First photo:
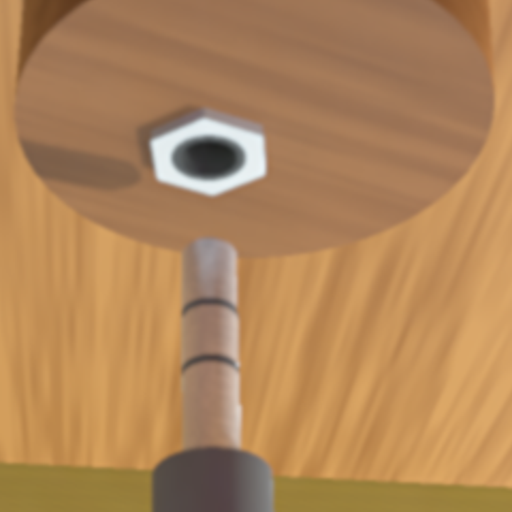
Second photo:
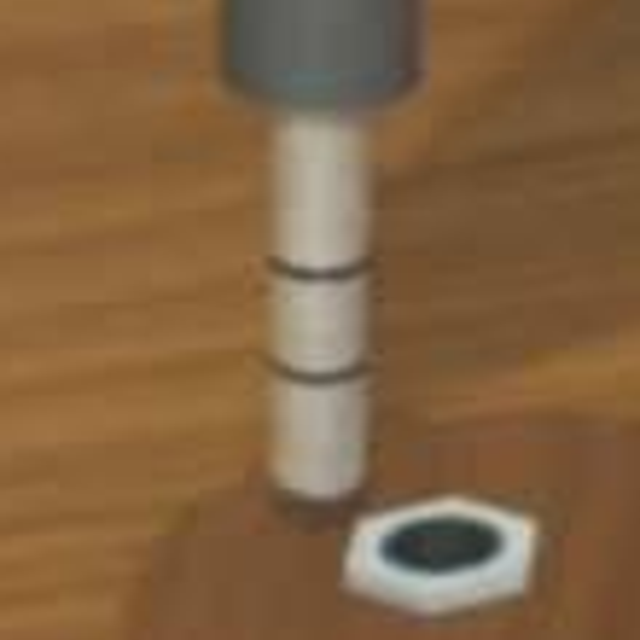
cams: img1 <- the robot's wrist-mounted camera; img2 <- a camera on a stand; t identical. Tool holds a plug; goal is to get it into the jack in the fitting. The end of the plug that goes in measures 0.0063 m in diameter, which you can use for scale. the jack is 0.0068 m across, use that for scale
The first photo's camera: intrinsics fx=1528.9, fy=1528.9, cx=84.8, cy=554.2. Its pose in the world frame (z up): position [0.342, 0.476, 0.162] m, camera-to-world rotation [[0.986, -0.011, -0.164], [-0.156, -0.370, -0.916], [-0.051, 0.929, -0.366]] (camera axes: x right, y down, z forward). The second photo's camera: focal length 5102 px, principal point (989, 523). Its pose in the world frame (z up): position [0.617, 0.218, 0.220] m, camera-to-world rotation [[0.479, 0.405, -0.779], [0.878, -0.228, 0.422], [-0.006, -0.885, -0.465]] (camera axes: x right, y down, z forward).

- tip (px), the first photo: (208, 248)
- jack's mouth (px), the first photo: (208, 158)
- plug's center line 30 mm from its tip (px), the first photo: (211, 475)
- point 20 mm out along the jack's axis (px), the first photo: (204, 312)
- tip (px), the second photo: (318, 484)
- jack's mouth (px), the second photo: (441, 545)
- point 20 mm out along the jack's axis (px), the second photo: (424, 279)
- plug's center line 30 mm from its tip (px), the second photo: (319, 72)
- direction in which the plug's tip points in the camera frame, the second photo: [-0.07, 0.88, 0.47]
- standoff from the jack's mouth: 6.5 mm
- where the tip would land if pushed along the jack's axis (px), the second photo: (324, 569)
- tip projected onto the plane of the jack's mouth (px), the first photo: (209, 201)

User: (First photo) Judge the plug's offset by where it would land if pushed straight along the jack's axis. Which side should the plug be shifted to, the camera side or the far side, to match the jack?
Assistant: The camera side, 8.4 mm.

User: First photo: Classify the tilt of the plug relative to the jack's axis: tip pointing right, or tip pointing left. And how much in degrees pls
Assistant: left, 2 degrees

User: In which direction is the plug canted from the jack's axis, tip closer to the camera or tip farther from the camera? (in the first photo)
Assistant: farther

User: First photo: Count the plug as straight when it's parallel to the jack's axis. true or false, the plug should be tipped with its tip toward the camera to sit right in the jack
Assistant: true

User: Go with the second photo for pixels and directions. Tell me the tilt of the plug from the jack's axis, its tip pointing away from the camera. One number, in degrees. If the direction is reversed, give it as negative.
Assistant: 1

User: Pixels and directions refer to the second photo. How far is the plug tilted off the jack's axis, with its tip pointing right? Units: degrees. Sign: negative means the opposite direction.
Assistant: -4

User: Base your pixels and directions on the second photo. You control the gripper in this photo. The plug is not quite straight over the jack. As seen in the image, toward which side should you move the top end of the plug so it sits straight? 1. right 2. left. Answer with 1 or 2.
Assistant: 2
